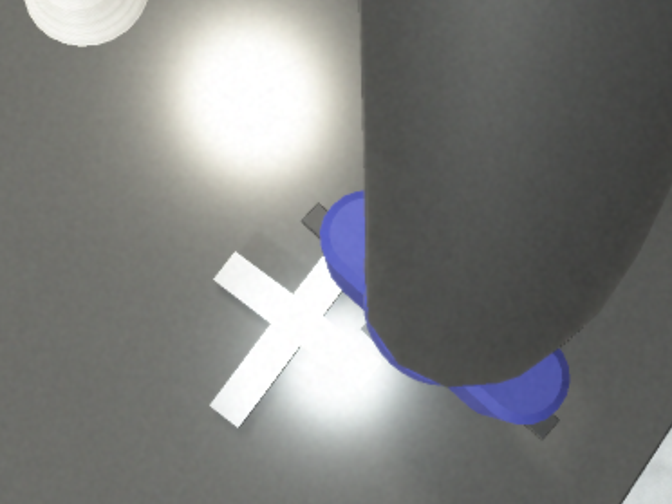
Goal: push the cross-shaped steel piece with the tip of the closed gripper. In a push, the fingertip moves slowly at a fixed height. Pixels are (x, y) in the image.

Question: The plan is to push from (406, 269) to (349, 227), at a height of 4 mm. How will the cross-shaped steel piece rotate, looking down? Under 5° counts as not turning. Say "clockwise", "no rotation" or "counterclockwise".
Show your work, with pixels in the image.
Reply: In the image, it goes mostly left.
The center of mass is at (297, 320).
The push's line passes above the center of mass.
Pushing left, above the center of mass, turns it counterclockwise.
Answer: counterclockwise
